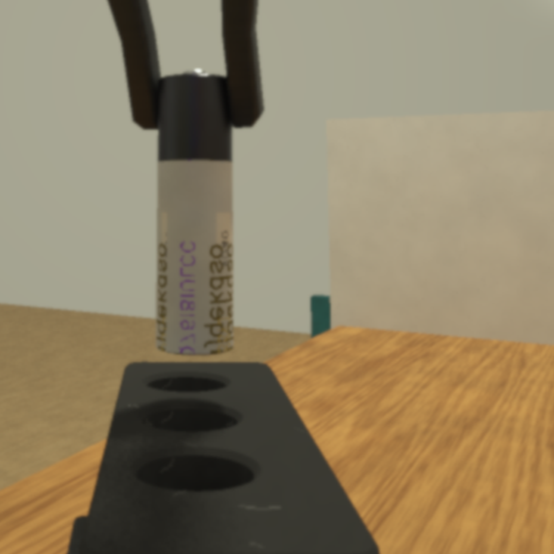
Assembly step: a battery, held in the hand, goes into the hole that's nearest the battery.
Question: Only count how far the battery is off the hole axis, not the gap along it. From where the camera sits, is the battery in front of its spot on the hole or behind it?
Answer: behind
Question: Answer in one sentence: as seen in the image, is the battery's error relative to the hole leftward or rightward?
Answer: Its error is rightward.
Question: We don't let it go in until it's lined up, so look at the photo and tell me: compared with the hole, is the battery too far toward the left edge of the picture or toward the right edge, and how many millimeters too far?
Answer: Toward the right edge, 1 mm
